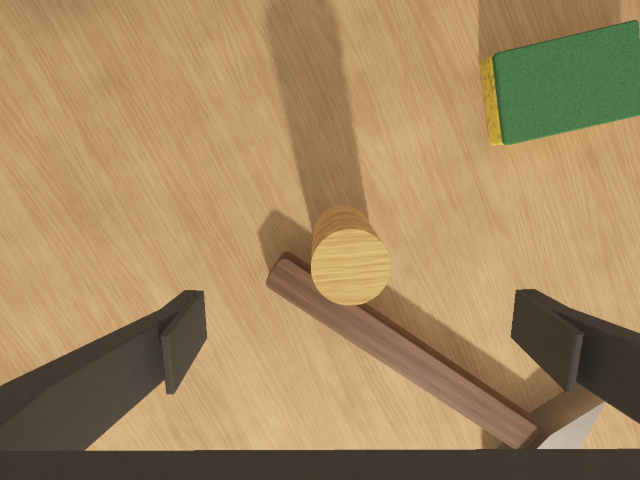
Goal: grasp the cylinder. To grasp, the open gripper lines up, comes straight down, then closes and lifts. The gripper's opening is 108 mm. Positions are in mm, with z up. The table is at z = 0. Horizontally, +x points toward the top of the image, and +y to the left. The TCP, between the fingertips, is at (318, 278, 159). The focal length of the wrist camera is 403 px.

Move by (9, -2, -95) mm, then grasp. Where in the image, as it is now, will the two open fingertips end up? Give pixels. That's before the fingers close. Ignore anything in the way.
(253, 233) and (440, 232)

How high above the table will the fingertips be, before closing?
64 mm

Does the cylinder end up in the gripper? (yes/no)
yes

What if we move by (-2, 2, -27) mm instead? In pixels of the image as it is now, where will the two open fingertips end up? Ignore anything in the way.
(219, 292) and (478, 291)

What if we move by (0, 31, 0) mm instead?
(119, 314) and (425, 313)

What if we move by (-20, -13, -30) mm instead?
(257, 330) and (505, 329)

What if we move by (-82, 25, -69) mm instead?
(204, 400) and (396, 400)

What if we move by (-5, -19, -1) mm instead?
(261, 327) and (562, 326)

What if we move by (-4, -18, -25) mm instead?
(267, 298) and (526, 297)

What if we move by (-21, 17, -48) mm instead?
(201, 314) and (425, 313)

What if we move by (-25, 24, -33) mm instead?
(175, 337) and (418, 336)
